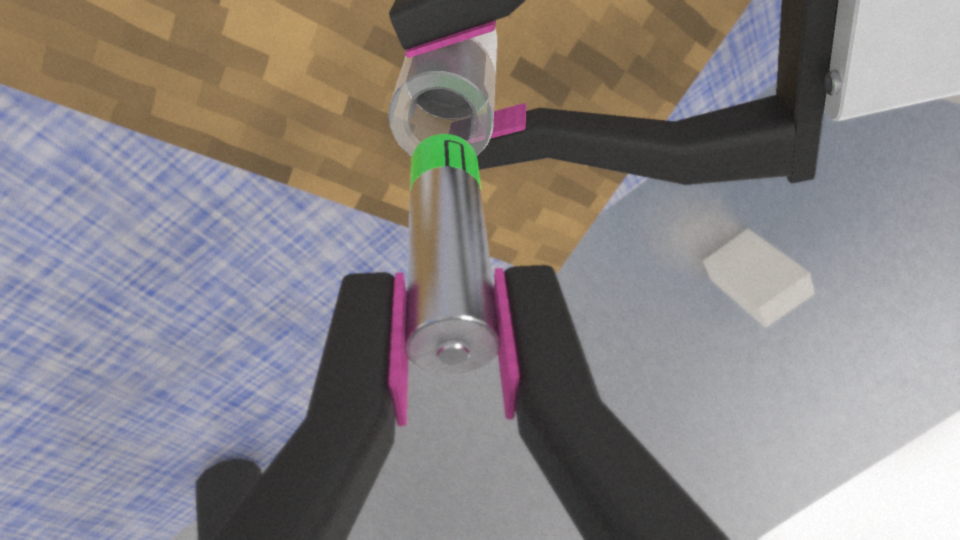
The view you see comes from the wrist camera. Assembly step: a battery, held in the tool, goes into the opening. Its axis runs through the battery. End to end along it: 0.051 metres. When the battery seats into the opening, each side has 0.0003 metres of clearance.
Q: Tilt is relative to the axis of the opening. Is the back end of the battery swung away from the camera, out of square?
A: No
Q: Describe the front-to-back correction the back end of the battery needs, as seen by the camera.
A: Leaning away from the camera
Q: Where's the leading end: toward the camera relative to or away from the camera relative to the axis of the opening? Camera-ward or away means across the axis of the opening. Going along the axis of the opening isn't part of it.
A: Away
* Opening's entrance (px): x=440, y=123
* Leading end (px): x=444, y=162
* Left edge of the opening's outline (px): x=407, y=116
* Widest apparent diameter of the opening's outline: 68 px
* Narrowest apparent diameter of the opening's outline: 60 px
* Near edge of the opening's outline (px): x=445, y=91
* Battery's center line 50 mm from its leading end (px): x=453, y=349
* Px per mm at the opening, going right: 4.5
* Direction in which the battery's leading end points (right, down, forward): [-0.08, -0.71, 0.71]
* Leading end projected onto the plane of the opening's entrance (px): x=447, y=140
